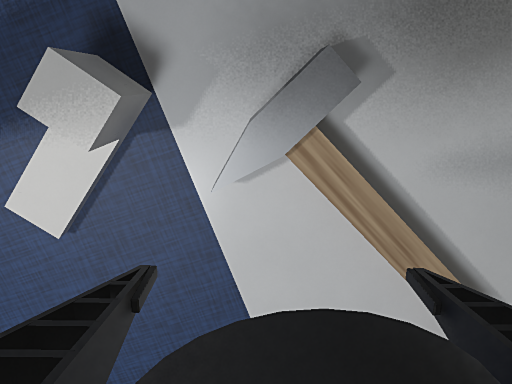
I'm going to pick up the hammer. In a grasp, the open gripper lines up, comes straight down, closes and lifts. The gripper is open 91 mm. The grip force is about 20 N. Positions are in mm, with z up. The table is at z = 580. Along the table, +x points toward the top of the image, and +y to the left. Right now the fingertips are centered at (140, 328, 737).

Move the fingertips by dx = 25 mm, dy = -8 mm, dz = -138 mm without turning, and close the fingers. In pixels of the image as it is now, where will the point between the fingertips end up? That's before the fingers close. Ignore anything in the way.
(281, 146)

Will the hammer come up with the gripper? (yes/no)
no
